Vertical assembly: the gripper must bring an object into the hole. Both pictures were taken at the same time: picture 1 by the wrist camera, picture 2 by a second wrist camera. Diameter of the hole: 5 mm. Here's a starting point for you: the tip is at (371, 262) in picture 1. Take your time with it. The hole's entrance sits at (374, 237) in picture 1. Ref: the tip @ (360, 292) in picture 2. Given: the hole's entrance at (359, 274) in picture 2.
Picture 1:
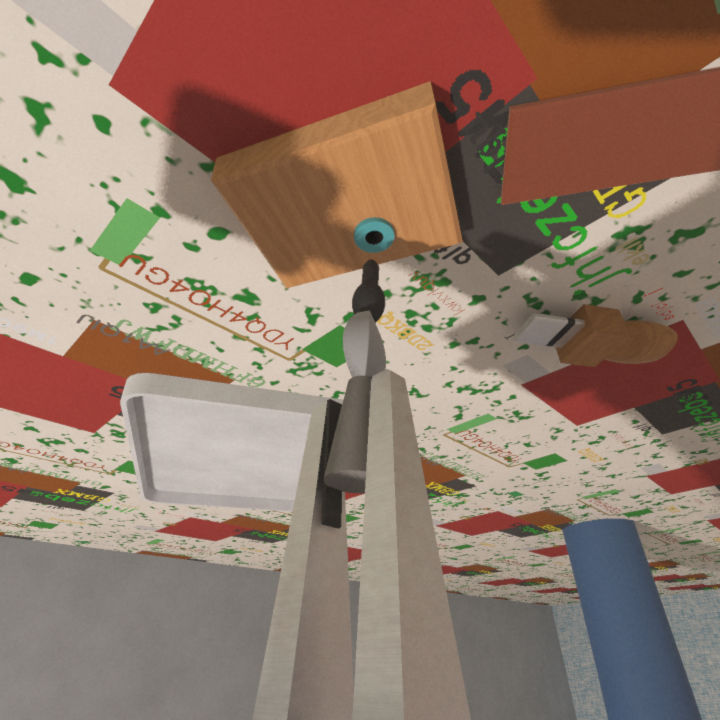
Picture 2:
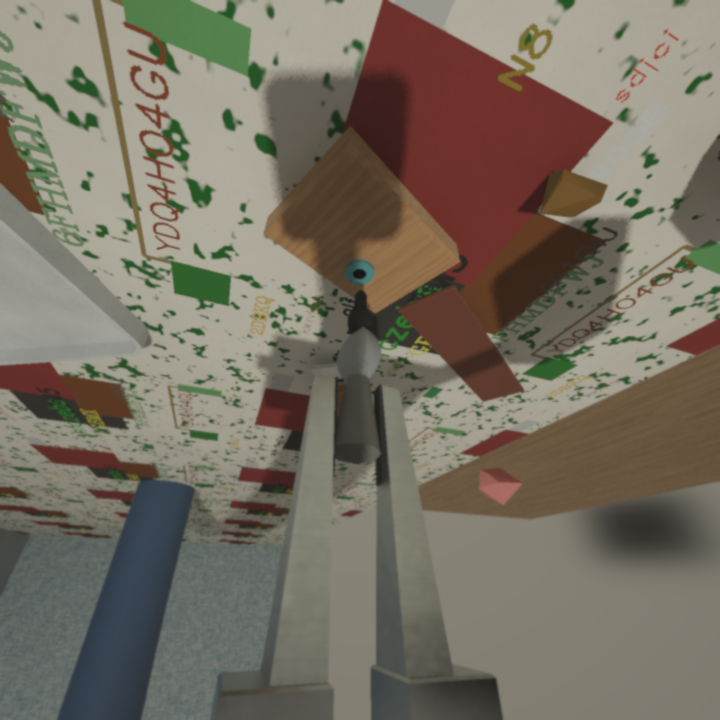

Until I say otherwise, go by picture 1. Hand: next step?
Tilt the object's tail end 5° right, pivoting on its tip. Move the object 1.2 mm right and 1.3 mm away from the camera. Then guide it straight in.

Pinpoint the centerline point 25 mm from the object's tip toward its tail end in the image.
(366, 336)

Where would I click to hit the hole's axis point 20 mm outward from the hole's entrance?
(377, 290)

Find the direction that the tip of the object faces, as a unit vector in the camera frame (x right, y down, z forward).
[0.06, -0.82, 0.57]

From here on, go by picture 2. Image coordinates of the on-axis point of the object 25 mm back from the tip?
(359, 346)

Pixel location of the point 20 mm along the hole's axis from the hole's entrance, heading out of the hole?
(358, 314)

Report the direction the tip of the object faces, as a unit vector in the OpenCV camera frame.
[0.02, -0.79, 0.62]

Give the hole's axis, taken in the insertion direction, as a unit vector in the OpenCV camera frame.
[0.01, -0.84, 0.55]

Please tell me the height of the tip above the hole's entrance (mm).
11.2 mm

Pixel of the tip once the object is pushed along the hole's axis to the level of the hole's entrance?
(361, 270)

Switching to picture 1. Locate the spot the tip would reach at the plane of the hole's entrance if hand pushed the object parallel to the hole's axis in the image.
(369, 234)
